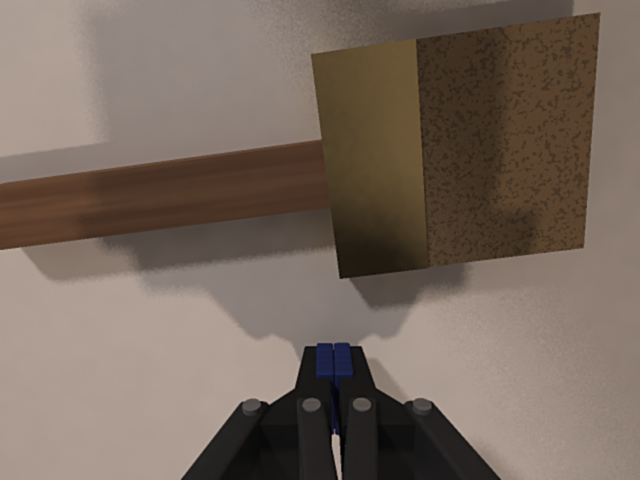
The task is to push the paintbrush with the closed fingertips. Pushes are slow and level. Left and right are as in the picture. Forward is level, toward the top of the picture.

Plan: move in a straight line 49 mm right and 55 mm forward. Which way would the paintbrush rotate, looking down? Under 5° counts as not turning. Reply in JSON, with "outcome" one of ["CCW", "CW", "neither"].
{"outcome": "CCW"}

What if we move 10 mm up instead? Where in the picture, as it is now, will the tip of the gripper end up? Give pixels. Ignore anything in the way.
(334, 391)
